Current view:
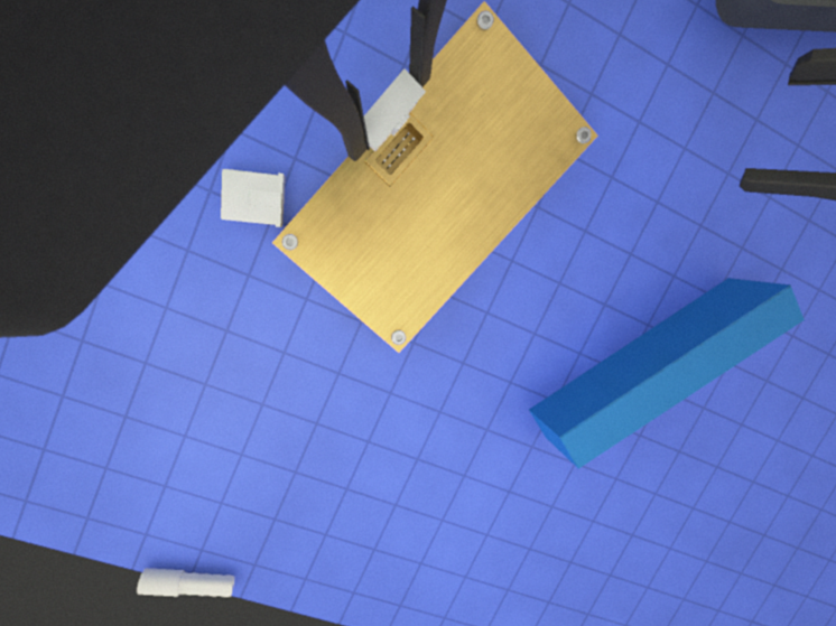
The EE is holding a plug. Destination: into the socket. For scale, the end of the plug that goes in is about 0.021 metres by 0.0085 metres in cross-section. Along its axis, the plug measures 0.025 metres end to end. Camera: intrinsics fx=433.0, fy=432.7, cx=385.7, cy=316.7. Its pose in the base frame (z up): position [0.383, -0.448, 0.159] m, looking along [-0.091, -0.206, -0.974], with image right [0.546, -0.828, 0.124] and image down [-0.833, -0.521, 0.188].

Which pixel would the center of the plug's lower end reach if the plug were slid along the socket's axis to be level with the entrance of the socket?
(378, 135)

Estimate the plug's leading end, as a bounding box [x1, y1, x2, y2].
[357, 88, 414, 152]

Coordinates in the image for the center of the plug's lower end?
(386, 120)

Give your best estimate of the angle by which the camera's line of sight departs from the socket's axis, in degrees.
13.5

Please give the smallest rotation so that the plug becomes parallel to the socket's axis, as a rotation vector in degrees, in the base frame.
[0, 8, 0]

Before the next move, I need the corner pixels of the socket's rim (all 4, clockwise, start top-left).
(409, 121), (424, 137), (390, 176), (374, 160)

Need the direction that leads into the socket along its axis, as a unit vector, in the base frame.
[0.00, 0.00, -1.00]

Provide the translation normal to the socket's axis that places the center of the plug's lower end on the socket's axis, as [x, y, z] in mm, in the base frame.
[0.7, -10.1, 0.0]

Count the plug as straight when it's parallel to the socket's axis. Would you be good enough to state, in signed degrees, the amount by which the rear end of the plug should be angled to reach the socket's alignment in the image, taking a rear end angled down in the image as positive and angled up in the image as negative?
-6.5°

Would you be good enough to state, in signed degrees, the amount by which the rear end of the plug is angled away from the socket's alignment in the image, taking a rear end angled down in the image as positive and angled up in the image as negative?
+6.5°

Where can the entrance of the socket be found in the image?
(399, 148)

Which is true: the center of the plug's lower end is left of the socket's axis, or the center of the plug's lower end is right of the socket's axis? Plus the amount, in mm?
9 mm left

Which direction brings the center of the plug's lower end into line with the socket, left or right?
Right

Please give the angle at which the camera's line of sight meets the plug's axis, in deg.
7.4

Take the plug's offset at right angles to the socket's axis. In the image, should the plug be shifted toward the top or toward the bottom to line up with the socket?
Toward the bottom

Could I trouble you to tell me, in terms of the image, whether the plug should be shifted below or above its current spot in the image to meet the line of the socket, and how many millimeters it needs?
Below, 5 mm

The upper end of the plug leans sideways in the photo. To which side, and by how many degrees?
Left, 4.7°

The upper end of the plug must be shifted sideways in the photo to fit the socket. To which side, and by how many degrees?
Right, 4.7°

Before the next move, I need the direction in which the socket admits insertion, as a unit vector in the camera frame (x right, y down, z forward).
[-0.12, -0.19, 0.97]

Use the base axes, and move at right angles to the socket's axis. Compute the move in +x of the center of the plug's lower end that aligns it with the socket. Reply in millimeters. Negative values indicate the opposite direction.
1

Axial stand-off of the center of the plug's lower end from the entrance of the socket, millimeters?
Can't tell exactly from nearly end-on: probably 17 to 38 mm. A side view would help.

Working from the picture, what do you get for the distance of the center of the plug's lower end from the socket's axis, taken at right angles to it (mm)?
10
